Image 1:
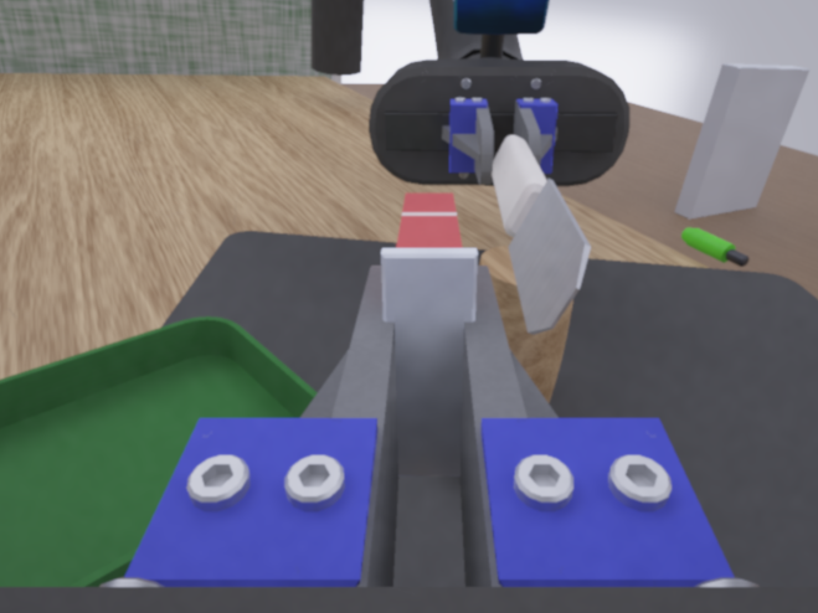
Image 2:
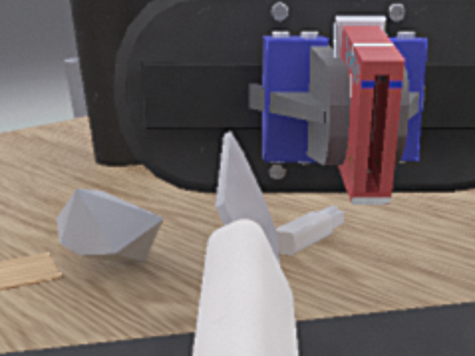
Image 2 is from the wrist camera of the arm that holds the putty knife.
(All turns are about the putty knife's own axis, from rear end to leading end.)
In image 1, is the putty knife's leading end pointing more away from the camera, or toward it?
toward
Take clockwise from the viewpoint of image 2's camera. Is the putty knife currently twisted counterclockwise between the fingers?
yes
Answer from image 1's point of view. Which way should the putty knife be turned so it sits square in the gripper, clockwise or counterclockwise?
counterclockwise
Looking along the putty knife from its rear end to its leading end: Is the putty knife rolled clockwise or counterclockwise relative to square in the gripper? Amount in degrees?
counterclockwise, 25 degrees
